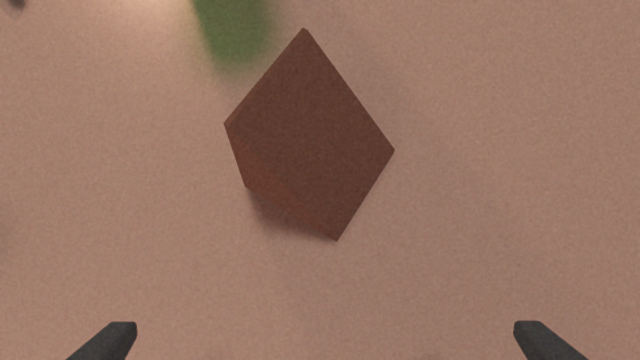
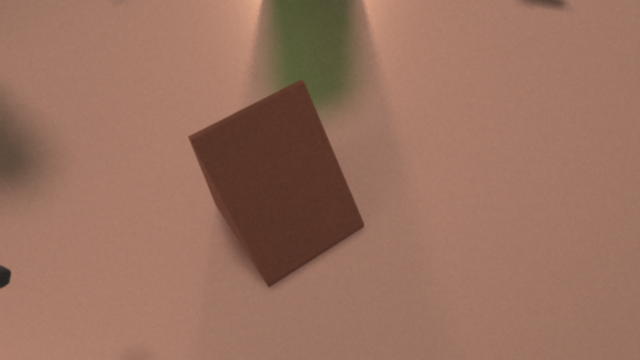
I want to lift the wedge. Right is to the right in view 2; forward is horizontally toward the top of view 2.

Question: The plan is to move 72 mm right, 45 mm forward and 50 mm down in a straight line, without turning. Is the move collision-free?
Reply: No
